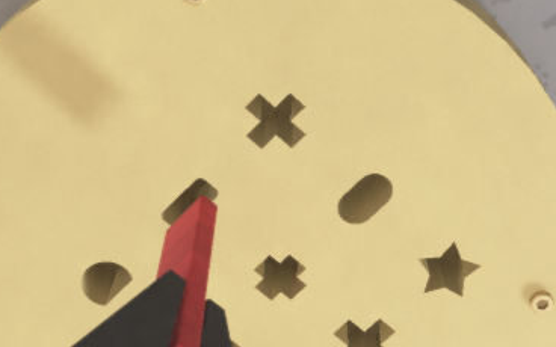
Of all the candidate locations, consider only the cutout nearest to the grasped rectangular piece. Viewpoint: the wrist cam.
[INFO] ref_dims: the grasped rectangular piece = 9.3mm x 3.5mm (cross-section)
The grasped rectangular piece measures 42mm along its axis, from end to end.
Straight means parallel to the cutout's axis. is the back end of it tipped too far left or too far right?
right

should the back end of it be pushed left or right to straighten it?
left

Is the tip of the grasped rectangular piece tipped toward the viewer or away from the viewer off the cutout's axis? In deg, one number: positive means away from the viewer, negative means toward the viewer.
-2

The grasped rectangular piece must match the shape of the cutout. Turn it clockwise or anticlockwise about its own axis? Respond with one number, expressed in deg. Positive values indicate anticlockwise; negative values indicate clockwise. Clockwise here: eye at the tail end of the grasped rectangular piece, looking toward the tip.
-1

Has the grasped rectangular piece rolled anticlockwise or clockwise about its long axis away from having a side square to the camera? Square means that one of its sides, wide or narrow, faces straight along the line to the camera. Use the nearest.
clockwise

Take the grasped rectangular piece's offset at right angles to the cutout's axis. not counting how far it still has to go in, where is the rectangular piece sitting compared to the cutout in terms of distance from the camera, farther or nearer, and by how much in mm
nearer, 2.8 mm
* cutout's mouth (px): (189, 204)
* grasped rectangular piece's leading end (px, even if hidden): (192, 217)
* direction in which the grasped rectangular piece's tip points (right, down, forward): [-0.11, -0.41, 0.91]
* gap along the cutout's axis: 9.8 mm
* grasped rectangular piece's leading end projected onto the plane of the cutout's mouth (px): (198, 191)
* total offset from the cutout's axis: 2.9 mm
